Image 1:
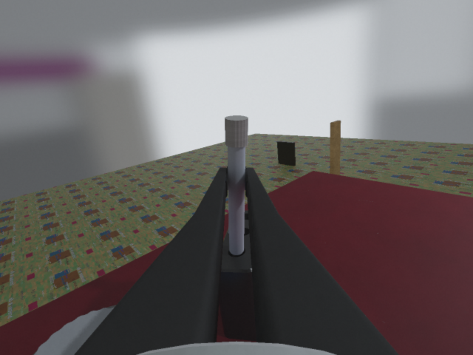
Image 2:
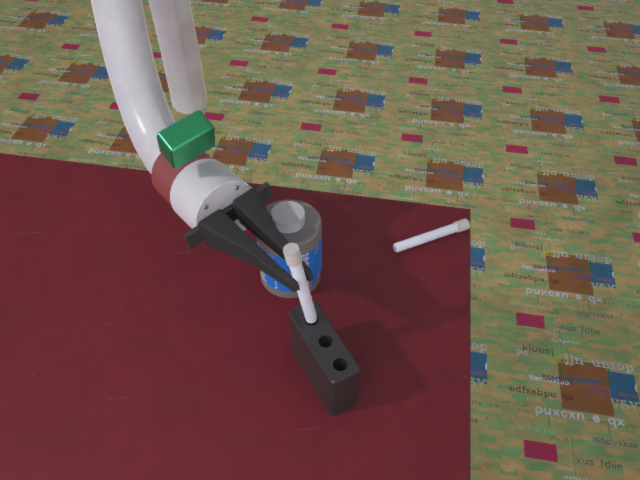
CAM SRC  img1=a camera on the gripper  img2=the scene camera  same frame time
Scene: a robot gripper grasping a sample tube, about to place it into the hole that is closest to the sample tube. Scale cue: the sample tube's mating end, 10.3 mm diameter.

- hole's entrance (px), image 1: [236, 251]
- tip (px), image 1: [236, 250]
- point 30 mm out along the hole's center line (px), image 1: [231, 213]
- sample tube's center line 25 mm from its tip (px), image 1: [236, 221]
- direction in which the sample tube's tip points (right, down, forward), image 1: [0.00, 0.90, 0.44]
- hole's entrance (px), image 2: [311, 319]
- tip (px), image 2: [311, 318]
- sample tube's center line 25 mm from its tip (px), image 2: [306, 301]
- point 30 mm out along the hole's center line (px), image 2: [311, 299]
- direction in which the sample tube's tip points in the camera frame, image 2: [0.16, 0.68, 0.72]
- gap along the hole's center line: 1 mm
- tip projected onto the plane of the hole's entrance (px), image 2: [311, 319]
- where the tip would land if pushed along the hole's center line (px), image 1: [236, 251]

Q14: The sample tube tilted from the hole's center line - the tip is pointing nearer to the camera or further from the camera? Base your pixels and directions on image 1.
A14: further

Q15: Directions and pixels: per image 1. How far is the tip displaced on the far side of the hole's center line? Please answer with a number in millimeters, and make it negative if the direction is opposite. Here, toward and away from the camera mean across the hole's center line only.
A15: 0

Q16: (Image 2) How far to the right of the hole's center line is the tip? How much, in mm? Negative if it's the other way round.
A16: 0

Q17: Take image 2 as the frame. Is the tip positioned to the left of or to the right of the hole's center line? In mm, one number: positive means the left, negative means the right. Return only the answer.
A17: 0
